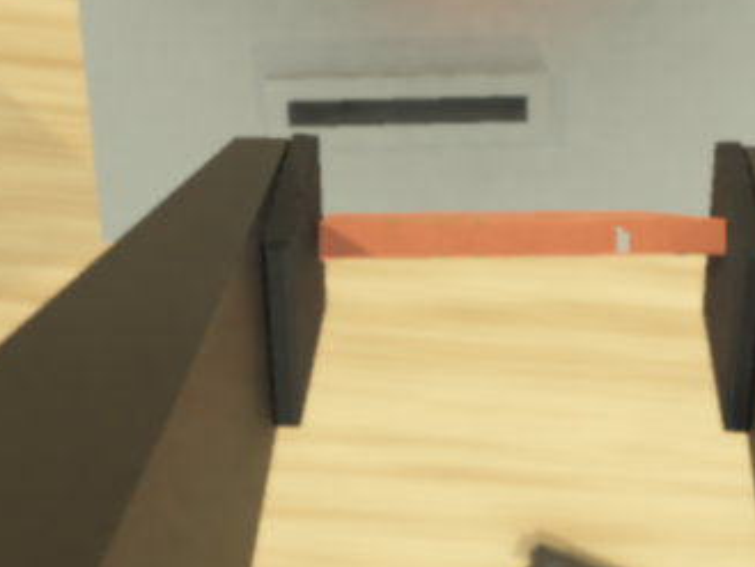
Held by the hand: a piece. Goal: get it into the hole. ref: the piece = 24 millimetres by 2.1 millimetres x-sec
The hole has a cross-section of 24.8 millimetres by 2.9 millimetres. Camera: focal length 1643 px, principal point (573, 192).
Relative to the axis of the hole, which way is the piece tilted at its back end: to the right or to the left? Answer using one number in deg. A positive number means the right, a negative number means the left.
3

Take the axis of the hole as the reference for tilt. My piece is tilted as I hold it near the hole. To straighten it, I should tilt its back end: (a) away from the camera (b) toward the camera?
a

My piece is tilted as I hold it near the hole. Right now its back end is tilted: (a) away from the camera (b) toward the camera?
b

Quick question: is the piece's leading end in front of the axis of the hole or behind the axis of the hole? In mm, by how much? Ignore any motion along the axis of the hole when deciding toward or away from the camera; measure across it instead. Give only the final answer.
in front, 3 mm

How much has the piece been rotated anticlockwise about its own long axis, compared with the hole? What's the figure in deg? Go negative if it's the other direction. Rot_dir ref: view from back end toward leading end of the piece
-2

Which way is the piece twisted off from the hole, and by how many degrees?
Clockwise, 2°

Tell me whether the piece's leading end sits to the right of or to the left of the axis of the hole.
right

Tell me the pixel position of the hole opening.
(408, 111)

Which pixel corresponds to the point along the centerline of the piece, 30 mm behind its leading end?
(523, 238)

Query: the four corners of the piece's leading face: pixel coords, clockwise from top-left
(328, 213), (636, 210), (636, 237), (328, 241)

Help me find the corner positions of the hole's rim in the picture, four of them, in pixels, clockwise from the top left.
(286, 100), (528, 94), (528, 122), (288, 128)

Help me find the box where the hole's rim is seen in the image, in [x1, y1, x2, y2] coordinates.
[286, 94, 528, 128]

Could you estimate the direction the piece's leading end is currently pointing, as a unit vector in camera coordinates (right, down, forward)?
[-0.13, -0.01, 0.99]

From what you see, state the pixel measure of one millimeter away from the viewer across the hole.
9.3

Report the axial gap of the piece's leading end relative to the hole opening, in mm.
44 mm

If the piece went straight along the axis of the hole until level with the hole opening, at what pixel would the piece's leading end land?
(479, 82)
